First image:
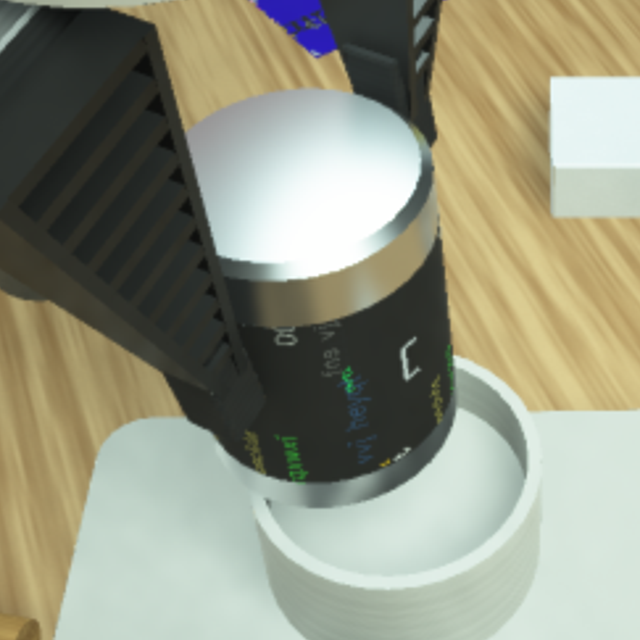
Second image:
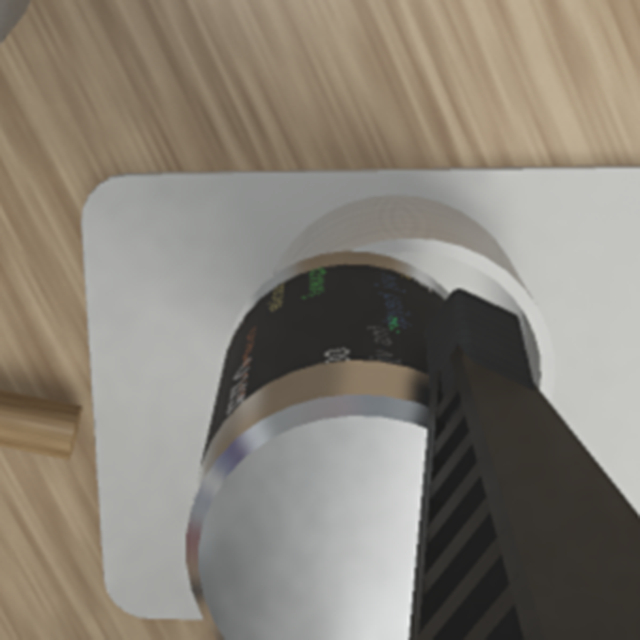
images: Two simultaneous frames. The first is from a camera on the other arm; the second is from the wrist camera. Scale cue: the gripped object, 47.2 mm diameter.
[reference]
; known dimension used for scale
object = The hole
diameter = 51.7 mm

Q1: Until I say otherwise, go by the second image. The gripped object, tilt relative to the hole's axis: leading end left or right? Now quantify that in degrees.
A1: 2° right

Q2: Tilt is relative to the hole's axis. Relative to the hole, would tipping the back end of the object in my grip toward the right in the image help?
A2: Yes

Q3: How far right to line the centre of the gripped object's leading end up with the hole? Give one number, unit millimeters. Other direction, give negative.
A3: 10.1

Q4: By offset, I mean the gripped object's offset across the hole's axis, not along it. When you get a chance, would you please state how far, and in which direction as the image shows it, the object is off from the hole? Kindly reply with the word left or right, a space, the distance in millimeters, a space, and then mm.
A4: left 10.1 mm

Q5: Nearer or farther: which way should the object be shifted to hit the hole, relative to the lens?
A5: Farther

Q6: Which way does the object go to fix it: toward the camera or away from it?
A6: Away from the camera, 7.5 mm.

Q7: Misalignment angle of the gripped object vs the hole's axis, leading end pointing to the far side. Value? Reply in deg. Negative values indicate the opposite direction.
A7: 2

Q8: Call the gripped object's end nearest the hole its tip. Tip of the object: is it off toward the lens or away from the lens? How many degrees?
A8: Away from the lens, 2°
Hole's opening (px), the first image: (395, 459)
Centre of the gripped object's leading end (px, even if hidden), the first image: (335, 412)
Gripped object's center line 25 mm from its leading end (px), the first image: (318, 324)
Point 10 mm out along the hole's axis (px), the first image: (391, 427)
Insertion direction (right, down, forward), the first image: [0.01, 0.72, 0.69]
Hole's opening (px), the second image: (407, 377)
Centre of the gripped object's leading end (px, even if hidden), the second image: (351, 367)
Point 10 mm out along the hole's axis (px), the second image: (413, 401)
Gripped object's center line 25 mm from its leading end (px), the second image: (354, 431)
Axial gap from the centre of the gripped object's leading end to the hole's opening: 7.5 mm
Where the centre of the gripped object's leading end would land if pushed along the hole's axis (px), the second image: (349, 350)
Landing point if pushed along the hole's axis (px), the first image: (339, 436)

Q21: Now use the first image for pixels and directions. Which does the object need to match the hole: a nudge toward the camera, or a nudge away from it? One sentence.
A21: It needs a nudge toward the camera.
